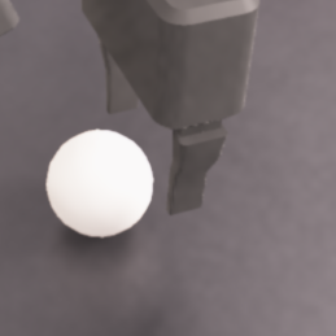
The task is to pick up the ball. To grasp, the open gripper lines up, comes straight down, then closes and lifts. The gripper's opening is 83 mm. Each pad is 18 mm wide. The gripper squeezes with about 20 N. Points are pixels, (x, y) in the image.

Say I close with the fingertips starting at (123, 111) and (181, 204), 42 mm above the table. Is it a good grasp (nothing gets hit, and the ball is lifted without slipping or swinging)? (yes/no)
no
